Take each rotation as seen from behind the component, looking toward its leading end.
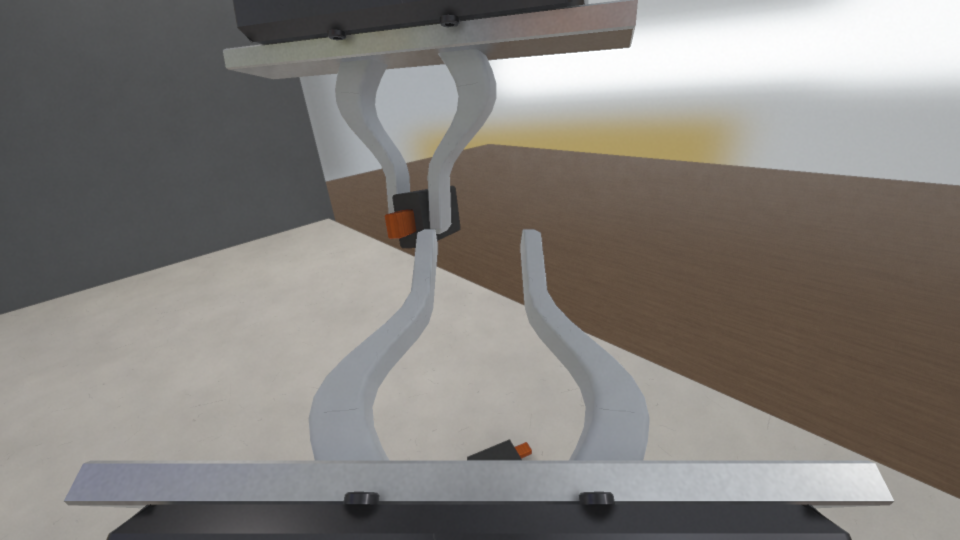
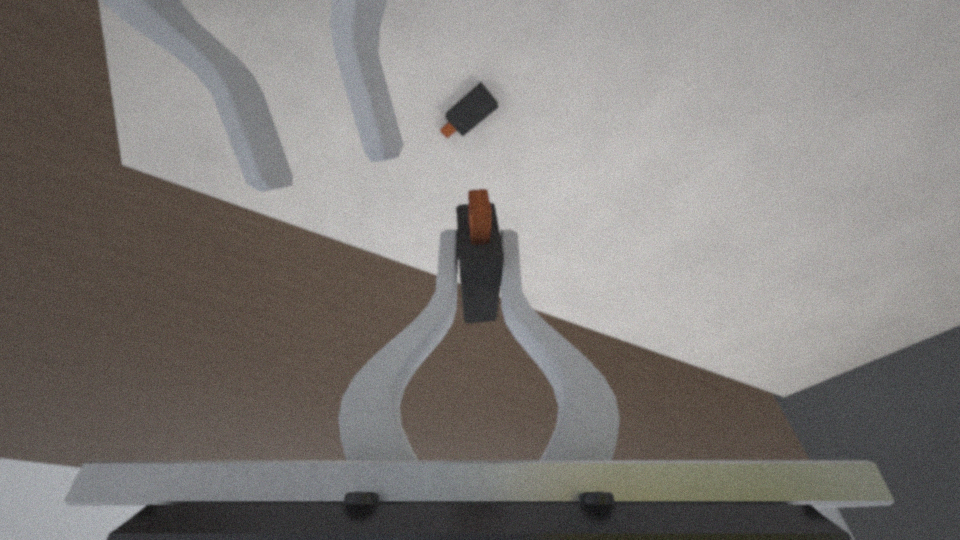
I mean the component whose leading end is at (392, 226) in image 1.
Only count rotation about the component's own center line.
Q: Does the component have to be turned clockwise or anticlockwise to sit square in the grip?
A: Anticlockwise
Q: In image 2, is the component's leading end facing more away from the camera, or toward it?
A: Toward
